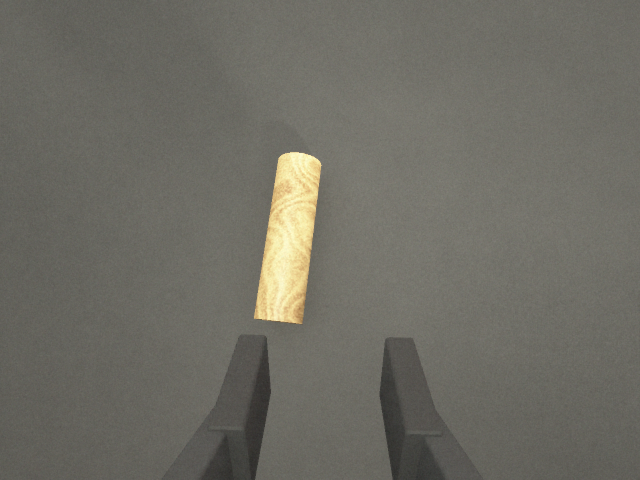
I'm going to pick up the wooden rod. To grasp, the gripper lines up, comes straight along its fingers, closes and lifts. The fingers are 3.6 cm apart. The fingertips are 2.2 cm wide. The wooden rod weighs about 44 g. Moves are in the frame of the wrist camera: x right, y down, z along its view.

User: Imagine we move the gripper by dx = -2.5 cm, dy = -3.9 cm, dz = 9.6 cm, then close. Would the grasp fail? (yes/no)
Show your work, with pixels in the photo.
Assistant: Open fingertips: (250, 241) and (311, 242)
Their height above the table: 3.4 cm
Way in: clear.
The fingers overlap it by 0.3 cm from their tips.
They meet a corner or a slope.
That's too steep for friction to hold.
Answer: yes

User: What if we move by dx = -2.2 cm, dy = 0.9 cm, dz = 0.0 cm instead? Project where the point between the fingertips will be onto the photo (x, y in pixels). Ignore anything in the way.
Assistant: (255, 393)

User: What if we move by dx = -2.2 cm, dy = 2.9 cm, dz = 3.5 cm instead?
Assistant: (272, 406)
